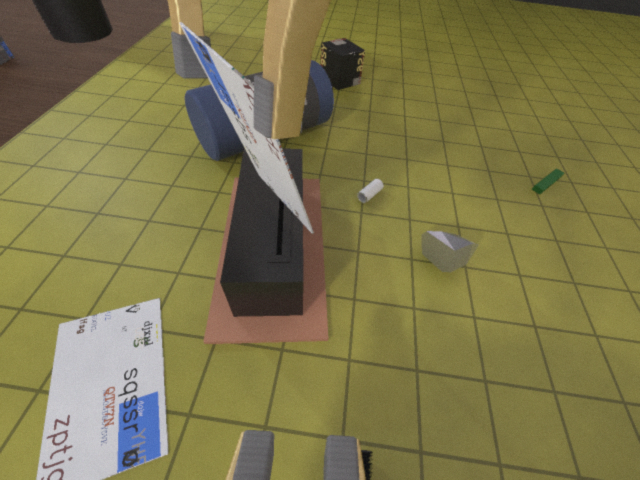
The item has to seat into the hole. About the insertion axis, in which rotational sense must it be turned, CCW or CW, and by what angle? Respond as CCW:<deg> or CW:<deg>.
CW:35
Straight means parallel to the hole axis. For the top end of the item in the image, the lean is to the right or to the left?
left
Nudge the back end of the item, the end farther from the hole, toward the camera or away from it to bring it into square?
Away from it
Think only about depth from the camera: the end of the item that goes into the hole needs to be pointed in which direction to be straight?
Toward the camera
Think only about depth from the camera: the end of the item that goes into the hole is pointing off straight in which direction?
Away from the camera
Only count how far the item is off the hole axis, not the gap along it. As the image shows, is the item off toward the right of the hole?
Yes
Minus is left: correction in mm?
-2.7 mm
